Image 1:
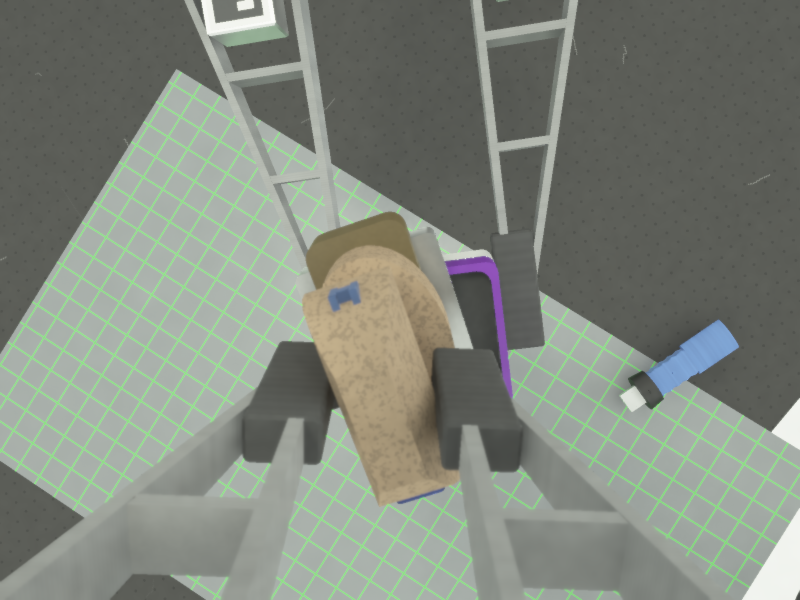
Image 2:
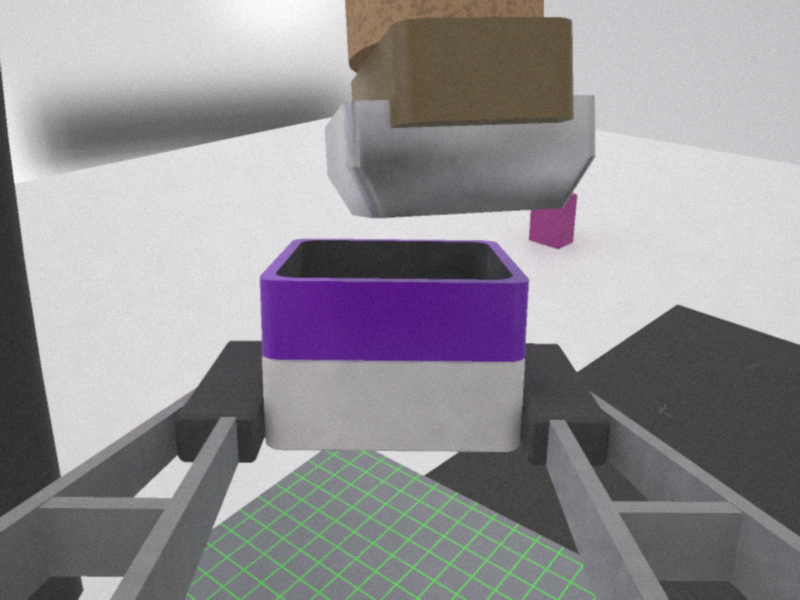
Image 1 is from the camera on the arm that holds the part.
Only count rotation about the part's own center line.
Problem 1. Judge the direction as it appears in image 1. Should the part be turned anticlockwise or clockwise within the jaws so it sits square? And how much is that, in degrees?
21.4° clockwise

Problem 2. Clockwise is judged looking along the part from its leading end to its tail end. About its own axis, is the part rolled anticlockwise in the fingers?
No
